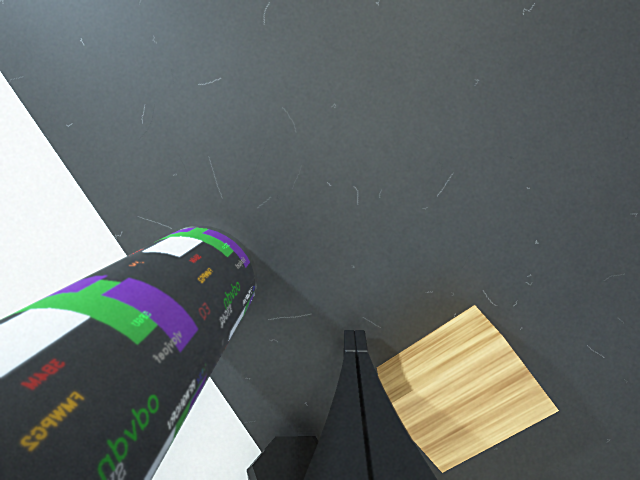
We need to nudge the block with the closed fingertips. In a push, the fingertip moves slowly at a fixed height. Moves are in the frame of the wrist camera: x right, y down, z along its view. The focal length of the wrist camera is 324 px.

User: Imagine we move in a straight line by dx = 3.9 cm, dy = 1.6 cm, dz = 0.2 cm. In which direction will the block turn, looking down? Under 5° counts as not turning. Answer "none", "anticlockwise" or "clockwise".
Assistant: anticlockwise

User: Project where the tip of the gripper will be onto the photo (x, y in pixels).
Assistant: (429, 375)

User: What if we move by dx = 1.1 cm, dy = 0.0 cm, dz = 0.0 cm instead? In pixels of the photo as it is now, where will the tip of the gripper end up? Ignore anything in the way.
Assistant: (374, 347)

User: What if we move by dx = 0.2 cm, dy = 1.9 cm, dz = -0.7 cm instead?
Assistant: (358, 391)

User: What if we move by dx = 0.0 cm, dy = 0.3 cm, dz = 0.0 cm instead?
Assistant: (354, 353)

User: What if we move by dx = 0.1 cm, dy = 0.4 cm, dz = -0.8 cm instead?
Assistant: (357, 360)
